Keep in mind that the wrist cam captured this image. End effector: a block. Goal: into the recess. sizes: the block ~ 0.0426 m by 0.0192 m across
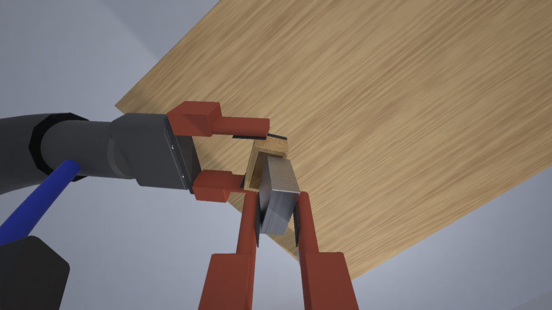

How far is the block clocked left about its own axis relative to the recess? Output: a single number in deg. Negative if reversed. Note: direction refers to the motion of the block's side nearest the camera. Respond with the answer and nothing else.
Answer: 2
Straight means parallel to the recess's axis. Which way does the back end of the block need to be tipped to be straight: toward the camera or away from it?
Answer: The back end needs to be tipped away from the camera.
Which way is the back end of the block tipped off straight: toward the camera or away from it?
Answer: The back end is tipped toward the camera.
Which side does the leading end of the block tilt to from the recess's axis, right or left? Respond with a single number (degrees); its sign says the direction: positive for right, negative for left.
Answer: -5
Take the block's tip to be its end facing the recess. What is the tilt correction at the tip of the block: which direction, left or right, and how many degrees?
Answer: Right, 5°
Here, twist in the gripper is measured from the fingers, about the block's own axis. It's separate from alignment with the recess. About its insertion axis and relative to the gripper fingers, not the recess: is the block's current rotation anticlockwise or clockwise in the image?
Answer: clockwise
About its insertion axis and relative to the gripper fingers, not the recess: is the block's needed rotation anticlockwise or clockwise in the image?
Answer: anticlockwise
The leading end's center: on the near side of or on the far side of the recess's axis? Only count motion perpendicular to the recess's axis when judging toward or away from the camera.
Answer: far side
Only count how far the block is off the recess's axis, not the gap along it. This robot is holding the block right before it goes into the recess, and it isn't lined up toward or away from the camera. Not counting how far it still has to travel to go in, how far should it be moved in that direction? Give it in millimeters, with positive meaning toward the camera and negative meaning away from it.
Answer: +1.9 mm
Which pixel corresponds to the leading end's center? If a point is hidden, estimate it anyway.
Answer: (272, 178)
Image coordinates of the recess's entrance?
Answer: (264, 172)
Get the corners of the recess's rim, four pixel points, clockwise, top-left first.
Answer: (258, 151), (282, 156), (269, 191), (248, 187)
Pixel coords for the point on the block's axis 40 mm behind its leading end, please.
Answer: (278, 212)
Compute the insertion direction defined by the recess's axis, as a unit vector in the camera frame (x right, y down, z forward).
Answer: [-0.02, -0.60, 0.80]
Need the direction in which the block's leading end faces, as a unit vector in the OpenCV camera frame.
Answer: [-0.11, -0.51, 0.85]
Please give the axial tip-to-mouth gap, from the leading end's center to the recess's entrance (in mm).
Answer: 4.7 mm
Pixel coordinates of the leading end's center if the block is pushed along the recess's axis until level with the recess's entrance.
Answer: (272, 174)
